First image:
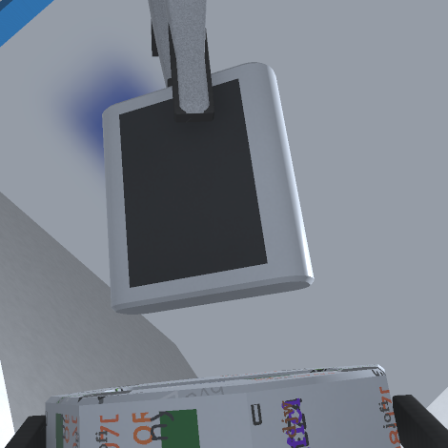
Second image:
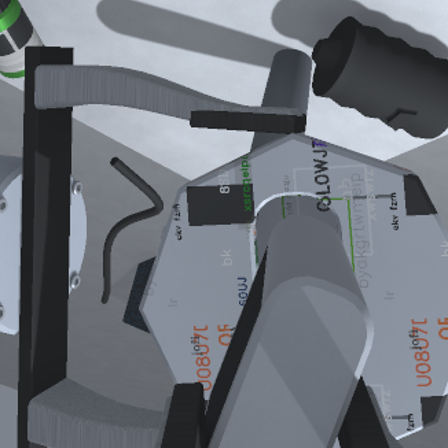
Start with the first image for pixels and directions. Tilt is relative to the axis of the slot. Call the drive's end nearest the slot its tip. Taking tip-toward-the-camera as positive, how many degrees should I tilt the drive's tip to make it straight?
-2 degrees
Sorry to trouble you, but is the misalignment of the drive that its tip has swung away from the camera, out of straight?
No
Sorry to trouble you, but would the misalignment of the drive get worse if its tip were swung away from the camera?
No
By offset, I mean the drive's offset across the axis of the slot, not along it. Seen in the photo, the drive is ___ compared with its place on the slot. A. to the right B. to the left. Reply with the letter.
B
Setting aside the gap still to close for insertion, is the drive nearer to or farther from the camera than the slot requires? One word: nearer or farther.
nearer
